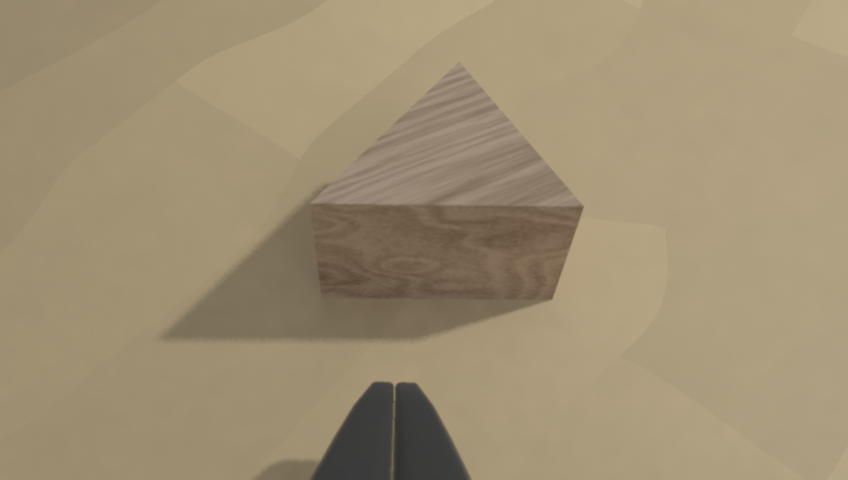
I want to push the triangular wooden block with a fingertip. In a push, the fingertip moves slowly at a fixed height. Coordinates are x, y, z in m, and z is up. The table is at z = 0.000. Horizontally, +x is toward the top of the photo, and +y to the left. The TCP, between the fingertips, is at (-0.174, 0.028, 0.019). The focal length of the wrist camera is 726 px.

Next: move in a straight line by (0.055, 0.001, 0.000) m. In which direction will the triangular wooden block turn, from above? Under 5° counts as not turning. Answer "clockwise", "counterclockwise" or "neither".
clockwise

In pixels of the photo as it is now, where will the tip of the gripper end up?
(394, 202)

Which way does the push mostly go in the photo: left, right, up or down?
up

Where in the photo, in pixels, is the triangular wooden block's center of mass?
(446, 204)

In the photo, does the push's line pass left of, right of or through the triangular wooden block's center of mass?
Left of it
